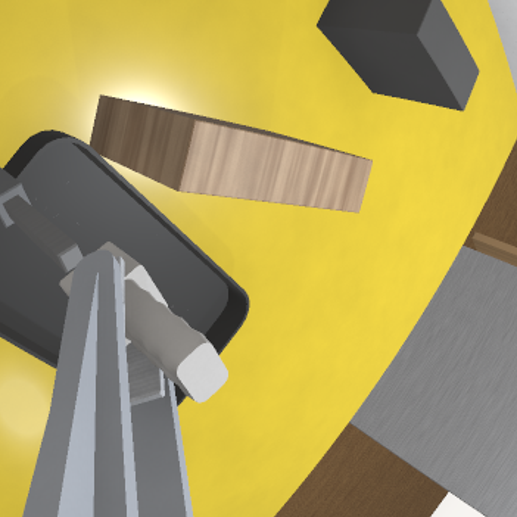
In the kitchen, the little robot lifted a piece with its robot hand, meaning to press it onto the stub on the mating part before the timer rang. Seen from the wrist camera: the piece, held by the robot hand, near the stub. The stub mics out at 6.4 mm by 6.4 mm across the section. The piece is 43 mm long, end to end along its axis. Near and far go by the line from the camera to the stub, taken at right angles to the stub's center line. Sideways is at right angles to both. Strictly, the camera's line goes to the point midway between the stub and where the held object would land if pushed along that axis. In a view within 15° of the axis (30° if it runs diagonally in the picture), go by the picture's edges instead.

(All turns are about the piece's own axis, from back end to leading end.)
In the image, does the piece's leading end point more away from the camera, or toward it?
Away

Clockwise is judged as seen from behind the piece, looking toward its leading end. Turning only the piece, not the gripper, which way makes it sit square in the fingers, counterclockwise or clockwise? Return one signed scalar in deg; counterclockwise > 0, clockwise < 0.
0
